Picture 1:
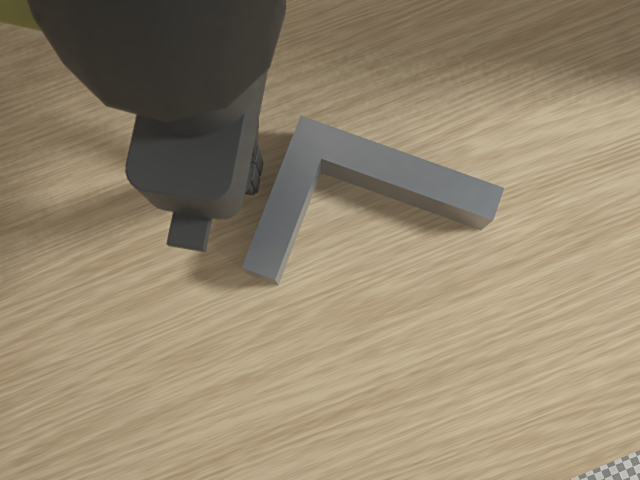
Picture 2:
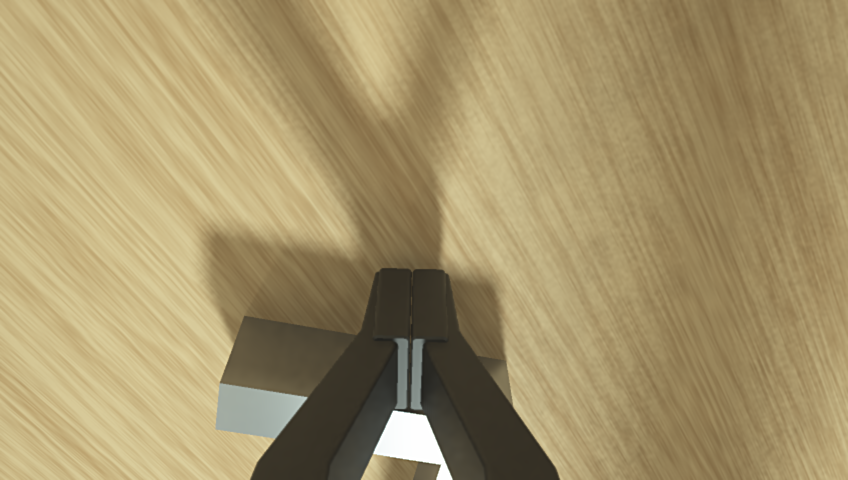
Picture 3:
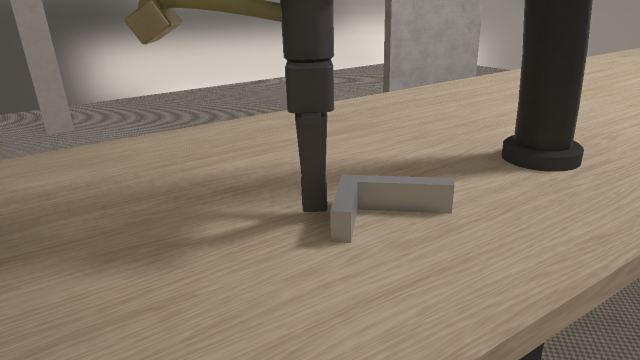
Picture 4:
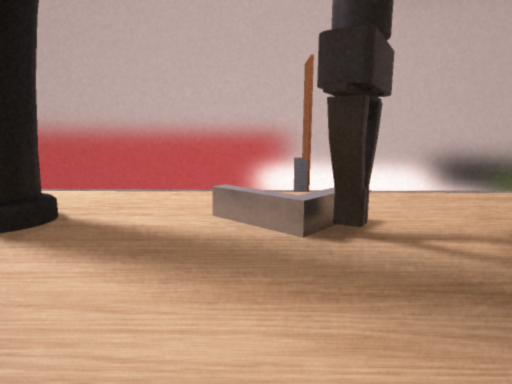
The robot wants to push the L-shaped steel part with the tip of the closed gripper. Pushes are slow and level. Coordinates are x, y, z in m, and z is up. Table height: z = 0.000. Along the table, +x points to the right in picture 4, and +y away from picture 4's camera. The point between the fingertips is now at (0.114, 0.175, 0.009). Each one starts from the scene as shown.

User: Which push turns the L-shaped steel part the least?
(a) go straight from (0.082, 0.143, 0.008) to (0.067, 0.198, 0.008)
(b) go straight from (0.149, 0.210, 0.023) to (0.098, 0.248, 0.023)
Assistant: (a)

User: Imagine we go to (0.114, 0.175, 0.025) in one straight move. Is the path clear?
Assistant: Yes.
